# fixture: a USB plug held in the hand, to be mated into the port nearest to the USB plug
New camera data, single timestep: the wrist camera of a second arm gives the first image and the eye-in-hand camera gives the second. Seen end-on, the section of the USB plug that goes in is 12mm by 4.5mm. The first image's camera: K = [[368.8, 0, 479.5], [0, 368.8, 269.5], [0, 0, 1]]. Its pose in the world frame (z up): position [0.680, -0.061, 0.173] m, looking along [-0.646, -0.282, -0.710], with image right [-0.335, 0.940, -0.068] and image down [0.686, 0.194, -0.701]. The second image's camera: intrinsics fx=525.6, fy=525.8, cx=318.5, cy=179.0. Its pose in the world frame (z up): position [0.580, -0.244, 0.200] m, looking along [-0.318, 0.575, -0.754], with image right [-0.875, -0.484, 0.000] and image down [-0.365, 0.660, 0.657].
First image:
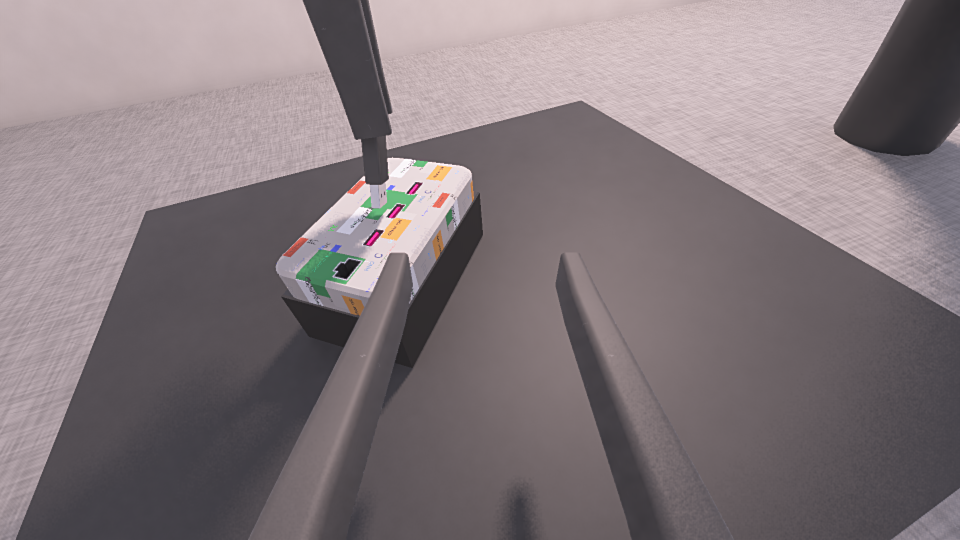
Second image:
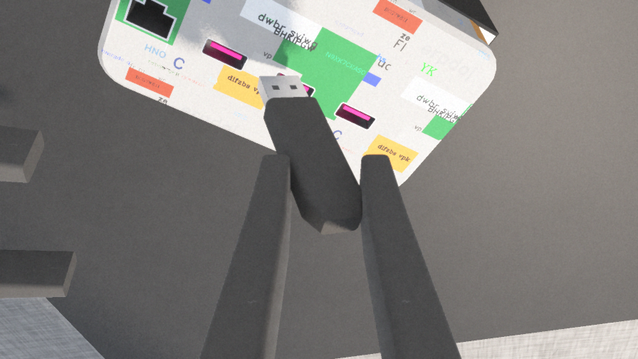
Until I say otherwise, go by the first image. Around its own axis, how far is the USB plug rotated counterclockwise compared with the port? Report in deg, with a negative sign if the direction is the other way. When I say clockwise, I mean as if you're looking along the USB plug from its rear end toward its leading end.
16.8
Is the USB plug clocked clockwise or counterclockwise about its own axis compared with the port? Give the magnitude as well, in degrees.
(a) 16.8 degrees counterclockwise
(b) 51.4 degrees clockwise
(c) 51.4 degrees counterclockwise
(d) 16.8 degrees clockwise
a
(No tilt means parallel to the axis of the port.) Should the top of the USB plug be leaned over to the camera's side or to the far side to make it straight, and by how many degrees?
To the camera's side, 17.1 degrees.
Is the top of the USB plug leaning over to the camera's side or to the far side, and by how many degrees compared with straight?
To the far side, 17.1 degrees.
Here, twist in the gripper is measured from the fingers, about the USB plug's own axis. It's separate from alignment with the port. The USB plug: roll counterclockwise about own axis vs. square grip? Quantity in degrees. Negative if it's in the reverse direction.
-13.5
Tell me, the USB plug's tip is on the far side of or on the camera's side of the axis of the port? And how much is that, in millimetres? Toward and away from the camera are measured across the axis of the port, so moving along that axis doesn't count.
camera's side, 2.7 mm
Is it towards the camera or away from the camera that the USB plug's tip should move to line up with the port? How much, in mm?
away, 2.7 mm
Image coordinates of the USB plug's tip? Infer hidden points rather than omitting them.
(379, 205)
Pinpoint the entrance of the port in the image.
(395, 211)
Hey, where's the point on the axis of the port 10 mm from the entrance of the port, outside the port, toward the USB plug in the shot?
(391, 195)
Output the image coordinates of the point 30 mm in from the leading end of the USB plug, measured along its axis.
(374, 144)
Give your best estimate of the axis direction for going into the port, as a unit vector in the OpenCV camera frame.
[0.07, 0.70, 0.71]
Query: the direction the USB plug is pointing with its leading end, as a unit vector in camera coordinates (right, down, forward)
[-0.03, 0.90, 0.43]
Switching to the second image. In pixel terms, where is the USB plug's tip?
(277, 81)
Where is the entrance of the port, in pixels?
(293, 87)
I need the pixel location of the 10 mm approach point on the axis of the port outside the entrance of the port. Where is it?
(291, 104)
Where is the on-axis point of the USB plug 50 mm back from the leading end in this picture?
(336, 213)
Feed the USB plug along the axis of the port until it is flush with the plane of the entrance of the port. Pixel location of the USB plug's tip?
(279, 68)
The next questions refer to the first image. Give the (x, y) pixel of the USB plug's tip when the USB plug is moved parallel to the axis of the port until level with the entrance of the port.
(383, 217)
